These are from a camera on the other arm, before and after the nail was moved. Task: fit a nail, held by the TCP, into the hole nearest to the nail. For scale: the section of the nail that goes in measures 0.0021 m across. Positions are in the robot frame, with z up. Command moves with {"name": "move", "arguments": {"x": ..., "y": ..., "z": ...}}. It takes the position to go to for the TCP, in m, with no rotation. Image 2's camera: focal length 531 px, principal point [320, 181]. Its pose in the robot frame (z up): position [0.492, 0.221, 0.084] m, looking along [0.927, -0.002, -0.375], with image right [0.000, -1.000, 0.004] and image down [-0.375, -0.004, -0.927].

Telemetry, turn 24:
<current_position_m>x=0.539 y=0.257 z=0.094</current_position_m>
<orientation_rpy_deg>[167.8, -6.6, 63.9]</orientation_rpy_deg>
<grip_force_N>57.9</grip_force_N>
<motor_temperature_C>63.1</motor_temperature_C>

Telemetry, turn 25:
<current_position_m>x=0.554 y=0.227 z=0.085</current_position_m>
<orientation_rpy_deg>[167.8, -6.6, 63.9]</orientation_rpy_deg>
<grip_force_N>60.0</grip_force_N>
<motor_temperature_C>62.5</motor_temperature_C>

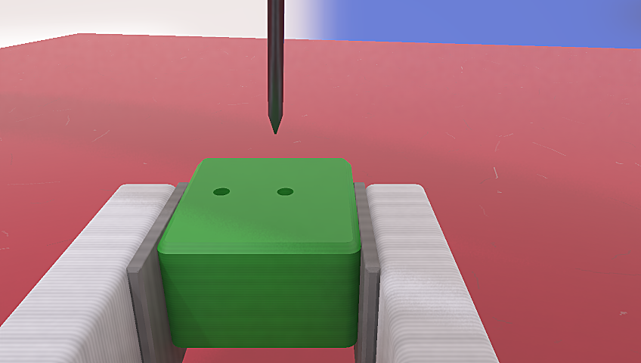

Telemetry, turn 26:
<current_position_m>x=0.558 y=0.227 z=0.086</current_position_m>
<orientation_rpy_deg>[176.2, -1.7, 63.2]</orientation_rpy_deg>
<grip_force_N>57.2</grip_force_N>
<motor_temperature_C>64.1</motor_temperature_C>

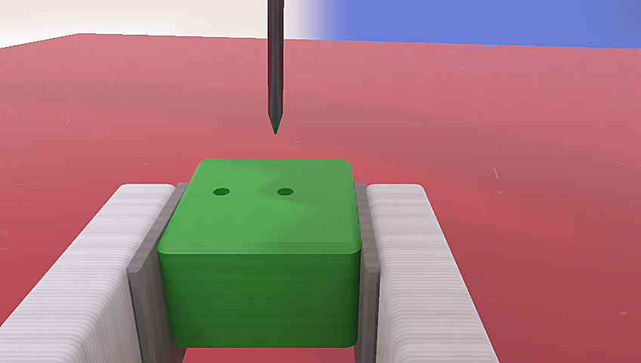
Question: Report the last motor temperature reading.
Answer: 64.1 C
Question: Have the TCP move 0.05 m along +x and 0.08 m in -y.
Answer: {"name": "move", "arguments": {"x": 0.608, "y": 0.147, "z": 0.086}}
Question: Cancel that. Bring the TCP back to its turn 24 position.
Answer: {"name": "move", "arguments": {"x": 0.539, "y": 0.257, "z": 0.094}}
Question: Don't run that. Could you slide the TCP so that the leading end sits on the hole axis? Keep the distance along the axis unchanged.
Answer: {"name": "move", "arguments": {"x": 0.557, "y": 0.226, "z": 0.086}}
